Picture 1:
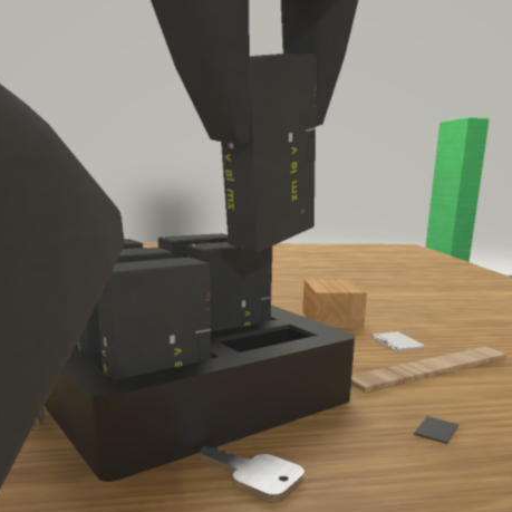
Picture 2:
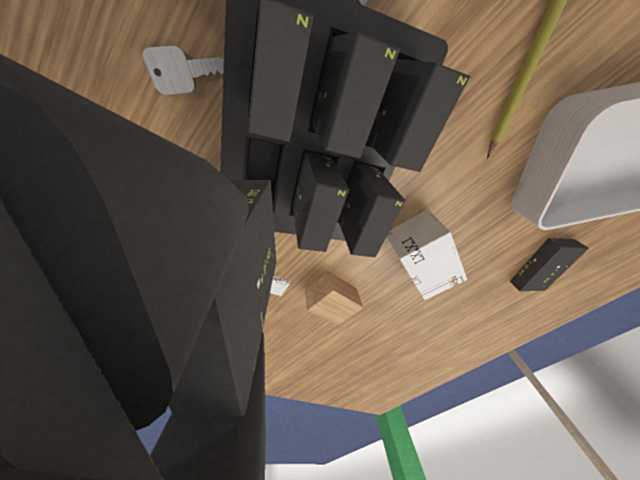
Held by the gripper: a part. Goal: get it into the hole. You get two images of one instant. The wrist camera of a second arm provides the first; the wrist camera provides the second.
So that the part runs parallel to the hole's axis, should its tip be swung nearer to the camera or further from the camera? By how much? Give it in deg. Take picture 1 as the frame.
13° nearer
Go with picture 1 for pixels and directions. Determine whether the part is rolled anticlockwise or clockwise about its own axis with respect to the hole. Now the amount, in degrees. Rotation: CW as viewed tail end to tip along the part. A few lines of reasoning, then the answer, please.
Across its tip, its midline runs from (260, 233) to (286, 239)
Matched to the hole, that would run from (262, 232) to (283, 241)
So it's rolled about 13° anticlockwise
Final answer: 13° anticlockwise
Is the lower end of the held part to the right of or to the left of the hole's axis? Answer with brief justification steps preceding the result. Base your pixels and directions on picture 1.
Tip at (272, 236), hole at (266, 337)
Gap along the axis ≈ 48.2 mm
Pushed straight in, it lands at (270, 337)
Its miss has a component of 3.4 px to the right
Scale that way ≈ 2.07 px/mm
Offset = 3.4 / 2.07 = 1.6 mm
Final answer: right
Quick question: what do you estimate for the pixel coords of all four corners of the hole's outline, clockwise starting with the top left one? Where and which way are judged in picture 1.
(217, 339), (289, 325), (314, 335), (240, 351)
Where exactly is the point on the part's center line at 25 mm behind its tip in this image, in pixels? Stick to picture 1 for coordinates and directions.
(271, 180)
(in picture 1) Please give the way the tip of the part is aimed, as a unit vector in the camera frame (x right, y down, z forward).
[0.02, 0.87, 0.50]
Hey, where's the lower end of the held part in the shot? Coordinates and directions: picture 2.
(255, 223)
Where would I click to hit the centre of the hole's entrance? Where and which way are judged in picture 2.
(261, 178)
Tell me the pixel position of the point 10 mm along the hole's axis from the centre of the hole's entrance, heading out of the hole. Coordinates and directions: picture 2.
(261, 185)
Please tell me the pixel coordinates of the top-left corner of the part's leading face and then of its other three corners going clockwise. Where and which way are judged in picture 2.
(232, 181), (269, 181), (275, 259), (244, 260)
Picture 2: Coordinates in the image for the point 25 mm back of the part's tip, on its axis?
(243, 249)
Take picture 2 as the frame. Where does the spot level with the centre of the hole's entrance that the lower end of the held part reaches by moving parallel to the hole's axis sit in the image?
(260, 180)
